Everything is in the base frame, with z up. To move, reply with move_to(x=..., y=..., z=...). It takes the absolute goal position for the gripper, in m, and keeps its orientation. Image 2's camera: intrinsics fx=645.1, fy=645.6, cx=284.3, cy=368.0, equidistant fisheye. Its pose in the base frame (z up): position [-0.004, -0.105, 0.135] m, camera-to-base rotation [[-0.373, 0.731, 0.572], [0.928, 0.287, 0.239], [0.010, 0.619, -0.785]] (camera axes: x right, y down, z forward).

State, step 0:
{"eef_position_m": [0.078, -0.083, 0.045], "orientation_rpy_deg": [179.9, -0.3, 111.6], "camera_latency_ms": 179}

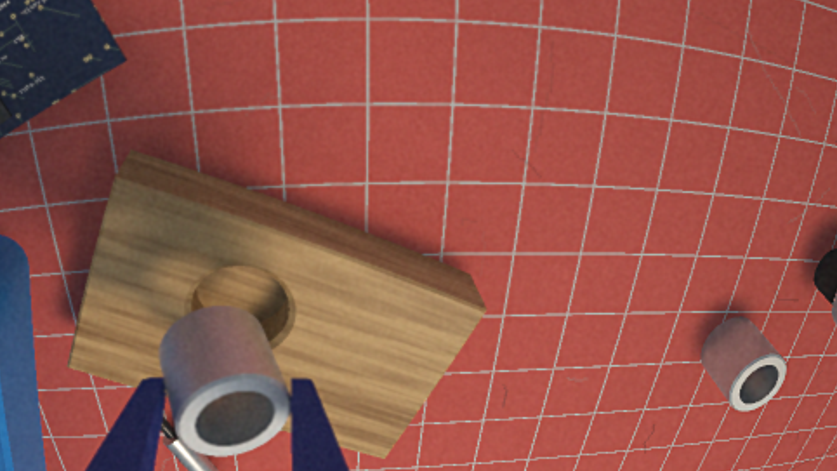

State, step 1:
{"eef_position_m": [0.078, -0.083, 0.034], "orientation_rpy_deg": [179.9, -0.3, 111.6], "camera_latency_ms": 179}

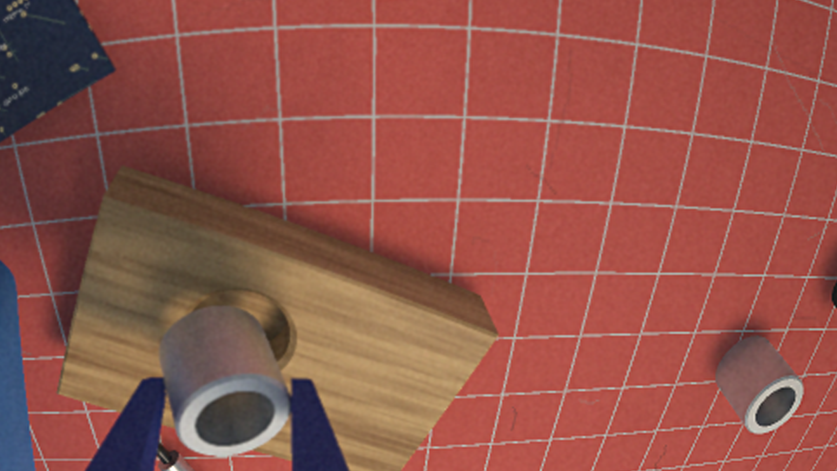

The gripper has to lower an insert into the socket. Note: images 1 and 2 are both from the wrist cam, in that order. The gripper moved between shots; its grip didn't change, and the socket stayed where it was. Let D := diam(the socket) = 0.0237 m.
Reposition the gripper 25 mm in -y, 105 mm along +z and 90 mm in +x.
move_to(x=0.168, y=-0.108, z=0.139)
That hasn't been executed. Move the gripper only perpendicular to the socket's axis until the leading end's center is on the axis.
move_to(x=0.077, y=-0.078, z=0.034)
